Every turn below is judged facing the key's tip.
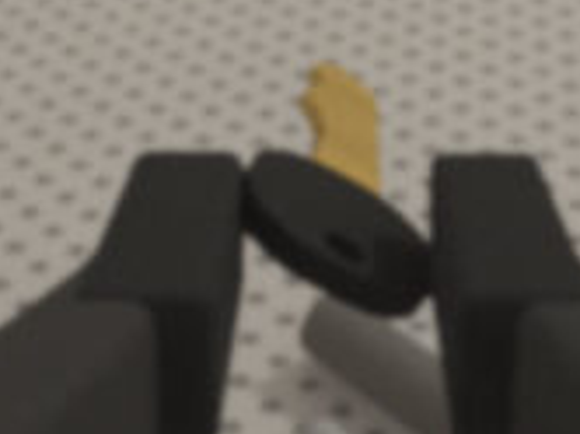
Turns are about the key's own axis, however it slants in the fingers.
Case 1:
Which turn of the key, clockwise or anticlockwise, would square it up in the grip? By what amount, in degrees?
30.7 degrees clockwise
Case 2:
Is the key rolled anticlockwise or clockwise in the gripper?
Anticlockwise
